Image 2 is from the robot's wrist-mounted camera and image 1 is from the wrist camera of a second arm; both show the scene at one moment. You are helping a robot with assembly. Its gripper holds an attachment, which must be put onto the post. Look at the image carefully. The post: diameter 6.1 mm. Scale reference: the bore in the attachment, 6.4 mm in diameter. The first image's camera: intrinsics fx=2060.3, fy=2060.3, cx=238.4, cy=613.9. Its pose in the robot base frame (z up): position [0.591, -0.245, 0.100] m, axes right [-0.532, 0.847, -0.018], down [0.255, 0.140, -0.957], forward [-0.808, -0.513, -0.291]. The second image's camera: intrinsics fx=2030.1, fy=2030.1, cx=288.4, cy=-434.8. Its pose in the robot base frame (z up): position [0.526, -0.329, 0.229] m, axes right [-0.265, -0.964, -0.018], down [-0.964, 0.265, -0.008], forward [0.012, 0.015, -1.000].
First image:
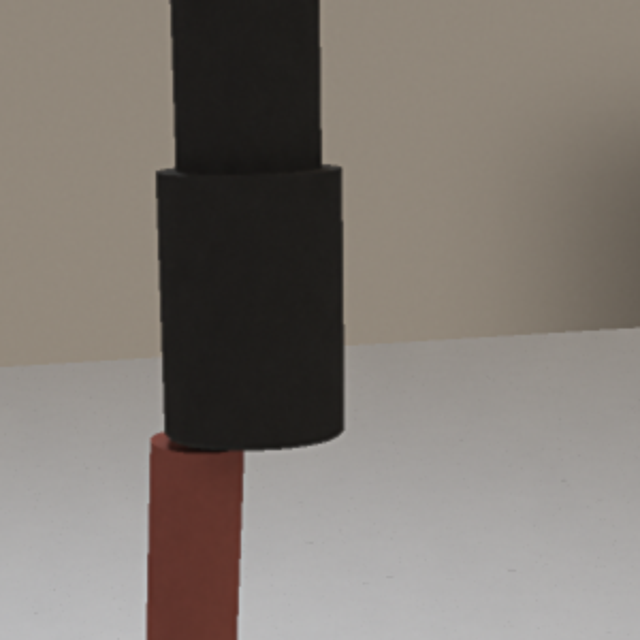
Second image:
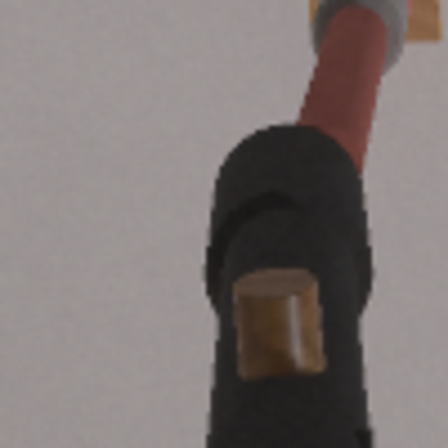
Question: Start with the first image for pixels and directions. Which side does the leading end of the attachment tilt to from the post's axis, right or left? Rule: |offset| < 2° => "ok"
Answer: Right

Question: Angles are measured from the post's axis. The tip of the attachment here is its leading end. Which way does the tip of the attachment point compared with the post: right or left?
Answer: Right

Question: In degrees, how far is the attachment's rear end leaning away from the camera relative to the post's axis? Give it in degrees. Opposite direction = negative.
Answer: 4

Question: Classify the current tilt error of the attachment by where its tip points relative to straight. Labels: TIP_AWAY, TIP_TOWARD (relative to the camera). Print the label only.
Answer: TIP_TOWARD

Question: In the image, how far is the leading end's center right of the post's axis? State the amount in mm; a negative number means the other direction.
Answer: 3.7

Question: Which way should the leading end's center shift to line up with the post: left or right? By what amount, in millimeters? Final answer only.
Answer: Left, 3.7 mm
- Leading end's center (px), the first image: (254, 434)
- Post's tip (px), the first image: (197, 441)
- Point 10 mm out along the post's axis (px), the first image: (202, 286)
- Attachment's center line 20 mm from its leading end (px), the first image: (247, 114)
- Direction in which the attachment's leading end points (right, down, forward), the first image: [0.02, 0.96, 0.27]
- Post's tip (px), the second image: (324, 163)
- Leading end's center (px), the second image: (288, 198)
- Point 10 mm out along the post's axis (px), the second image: (313, 203)
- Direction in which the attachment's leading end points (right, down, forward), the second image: [0.00, 0.00, 1.00]
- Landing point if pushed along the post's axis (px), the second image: (289, 195)
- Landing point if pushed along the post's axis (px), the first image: (254, 444)
